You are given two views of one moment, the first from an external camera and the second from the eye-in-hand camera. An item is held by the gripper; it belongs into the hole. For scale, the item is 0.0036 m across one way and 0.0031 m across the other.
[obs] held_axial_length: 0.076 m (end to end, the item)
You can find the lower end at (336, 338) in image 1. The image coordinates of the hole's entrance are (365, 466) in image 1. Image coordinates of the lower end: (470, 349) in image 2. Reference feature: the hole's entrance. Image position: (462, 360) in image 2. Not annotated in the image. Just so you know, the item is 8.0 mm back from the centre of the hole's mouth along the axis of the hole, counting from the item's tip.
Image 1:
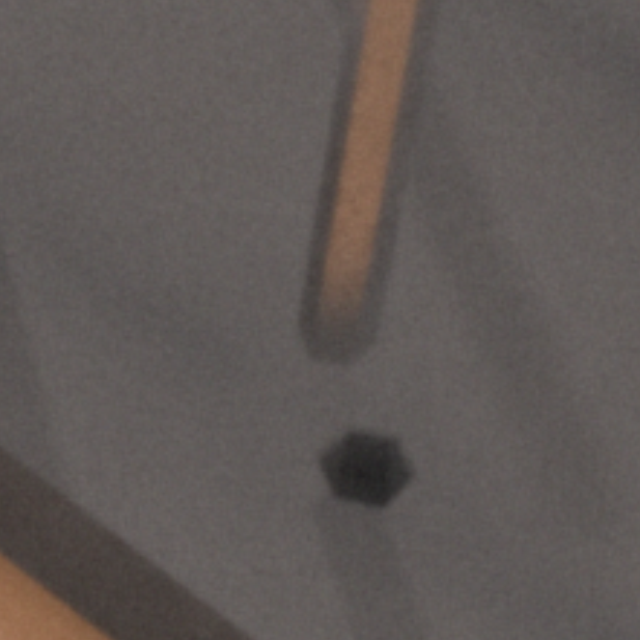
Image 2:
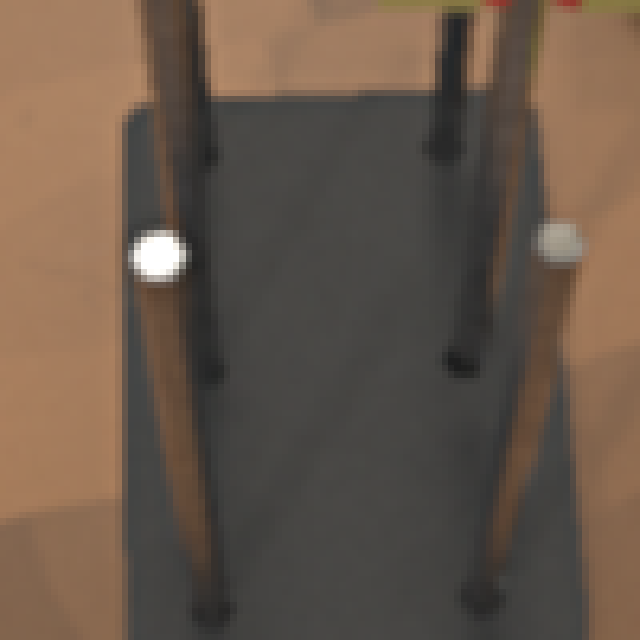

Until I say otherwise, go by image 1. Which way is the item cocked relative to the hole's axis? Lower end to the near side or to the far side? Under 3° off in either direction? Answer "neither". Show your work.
If it were straight, the item would be seen about 34° from end-on
It's seen about 34° from end-on
Its back end leans 34 - 34 = 0°
Answer: neither
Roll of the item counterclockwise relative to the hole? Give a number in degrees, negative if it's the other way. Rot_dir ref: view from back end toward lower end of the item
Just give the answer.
-3
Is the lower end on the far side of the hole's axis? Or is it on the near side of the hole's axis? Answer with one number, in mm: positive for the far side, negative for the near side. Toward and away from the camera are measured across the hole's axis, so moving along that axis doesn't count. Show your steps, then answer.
Image 1: lower end at (336, 338), hole at (365, 466)
Image 2: lower end at (470, 349), hole at (462, 360)
Let g be the gap along the axis, d the offset away from image 1's camera, and s the offset to the right in image 1
s ≈ -2.4 mm
In image 1 it looks 5.4 mm out along the axis: 0.53 g + 0.85 d + 0.01 s = 5.4
In image 2 it looks 1.1 mm out along the axis: 0.44 g - 0.59 d + 0.67 s = 1.1
Solving: g = 8.0 mm, d = 1.4 mm
Answer: 1.4
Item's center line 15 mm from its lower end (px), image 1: (370, 146)
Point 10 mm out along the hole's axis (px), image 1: (389, 349)
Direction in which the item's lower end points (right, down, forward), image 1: [0.00, 0.57, 0.82]
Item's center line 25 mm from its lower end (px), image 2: (489, 225)
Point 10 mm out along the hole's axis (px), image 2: (469, 315)
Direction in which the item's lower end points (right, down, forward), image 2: [0.00, 0.31, 0.95]
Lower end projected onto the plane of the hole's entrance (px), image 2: (465, 384)
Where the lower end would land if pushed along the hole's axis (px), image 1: (319, 432)
